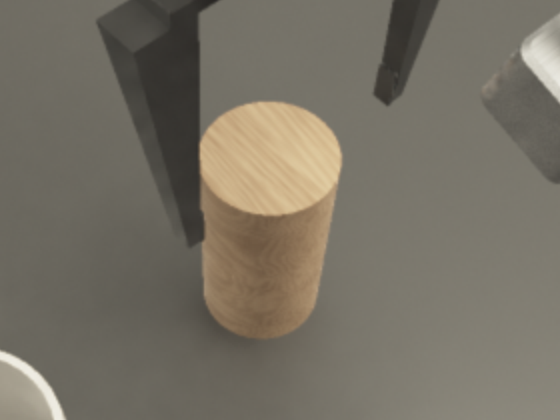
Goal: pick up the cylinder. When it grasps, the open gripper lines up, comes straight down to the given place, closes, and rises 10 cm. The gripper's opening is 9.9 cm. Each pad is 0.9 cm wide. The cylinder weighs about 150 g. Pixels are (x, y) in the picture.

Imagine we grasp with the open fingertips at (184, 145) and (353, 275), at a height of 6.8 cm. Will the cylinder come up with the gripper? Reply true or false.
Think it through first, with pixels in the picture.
Way in: clear.
The fingers overlap it by 3.3 cm from their tips.
Width at the pads: 5.6 cm
Once gripped, the pads press on it head-on.
Weight: about 150 g
Center of mass: (264, 230), 0.0 cm horizontally from the middle of where it's gripped
The pads can hold that.
Answer: true
